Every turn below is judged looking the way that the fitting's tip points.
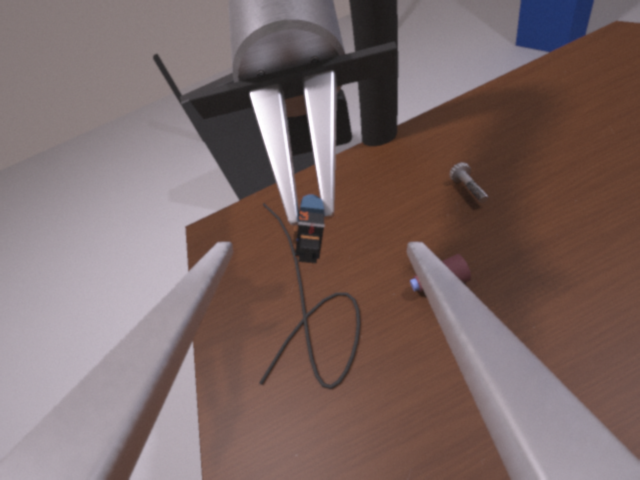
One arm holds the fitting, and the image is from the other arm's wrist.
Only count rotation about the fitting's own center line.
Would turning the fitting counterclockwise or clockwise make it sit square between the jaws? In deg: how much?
Clockwise, 20°
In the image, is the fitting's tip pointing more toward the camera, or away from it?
Toward
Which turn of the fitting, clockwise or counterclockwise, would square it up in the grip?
Clockwise
